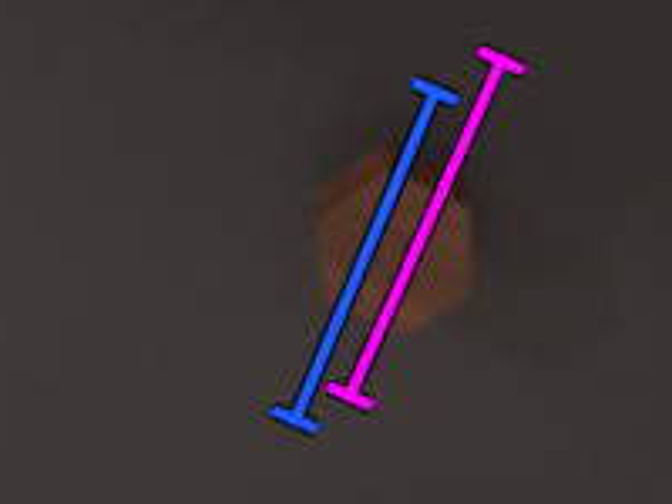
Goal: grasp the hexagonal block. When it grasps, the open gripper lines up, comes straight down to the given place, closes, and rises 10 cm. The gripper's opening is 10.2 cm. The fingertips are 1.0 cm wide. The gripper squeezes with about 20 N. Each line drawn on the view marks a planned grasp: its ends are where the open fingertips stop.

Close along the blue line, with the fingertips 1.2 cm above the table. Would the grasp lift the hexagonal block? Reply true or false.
true
